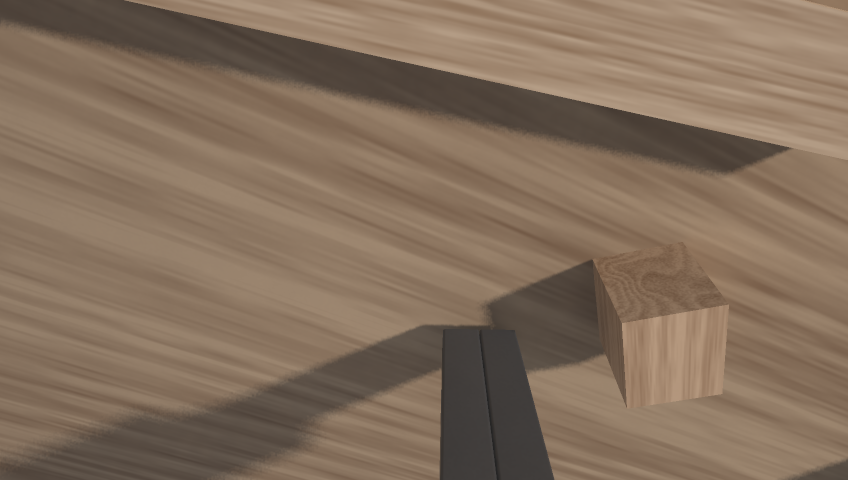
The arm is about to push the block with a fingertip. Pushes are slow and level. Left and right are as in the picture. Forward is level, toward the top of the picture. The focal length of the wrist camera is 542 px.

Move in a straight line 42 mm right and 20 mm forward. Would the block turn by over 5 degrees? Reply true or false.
true

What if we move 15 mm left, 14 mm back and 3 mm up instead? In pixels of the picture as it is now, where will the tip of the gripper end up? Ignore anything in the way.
(418, 390)

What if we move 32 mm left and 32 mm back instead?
(361, 426)

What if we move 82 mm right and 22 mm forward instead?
(834, 272)
